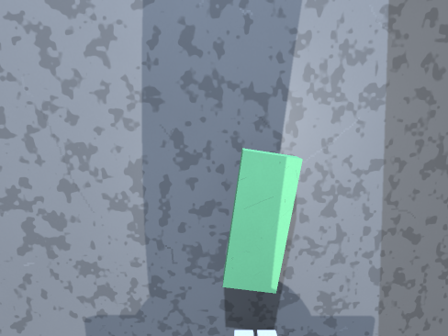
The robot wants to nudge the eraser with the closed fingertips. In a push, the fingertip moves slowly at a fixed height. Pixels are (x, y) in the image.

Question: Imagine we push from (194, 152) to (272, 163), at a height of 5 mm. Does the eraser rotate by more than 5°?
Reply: Yes

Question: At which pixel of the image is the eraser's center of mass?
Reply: (259, 221)

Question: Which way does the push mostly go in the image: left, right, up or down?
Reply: right
